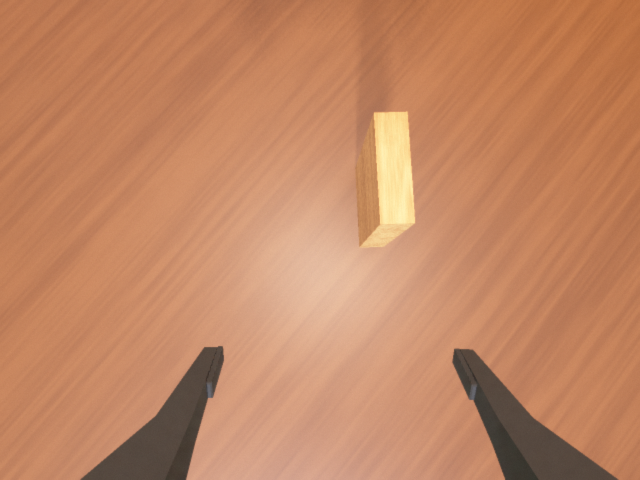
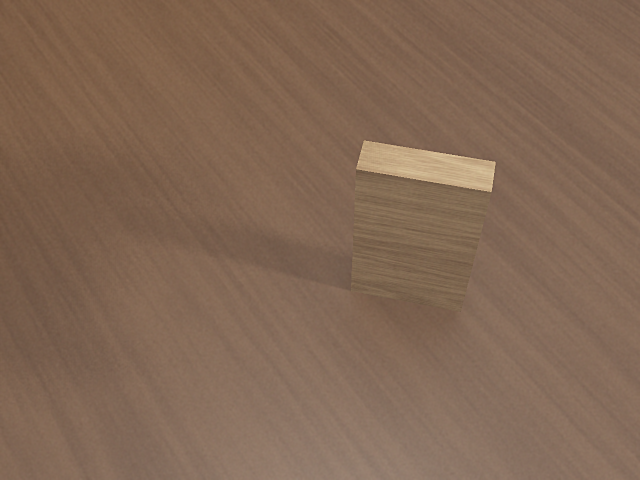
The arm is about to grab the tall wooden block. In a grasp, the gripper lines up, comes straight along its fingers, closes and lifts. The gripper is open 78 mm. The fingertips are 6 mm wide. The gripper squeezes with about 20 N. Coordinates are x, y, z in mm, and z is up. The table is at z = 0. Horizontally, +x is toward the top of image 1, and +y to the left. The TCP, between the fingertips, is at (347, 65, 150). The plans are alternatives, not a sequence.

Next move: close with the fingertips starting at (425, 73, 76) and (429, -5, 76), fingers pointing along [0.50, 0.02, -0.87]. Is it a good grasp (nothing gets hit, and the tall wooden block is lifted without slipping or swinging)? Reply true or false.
true

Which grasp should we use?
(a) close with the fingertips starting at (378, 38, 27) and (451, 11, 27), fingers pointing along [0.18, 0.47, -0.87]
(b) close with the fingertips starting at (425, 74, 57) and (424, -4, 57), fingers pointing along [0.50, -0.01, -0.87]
(b)

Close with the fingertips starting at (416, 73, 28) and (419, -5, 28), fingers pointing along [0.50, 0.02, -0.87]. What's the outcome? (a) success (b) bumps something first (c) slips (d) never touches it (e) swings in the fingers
a
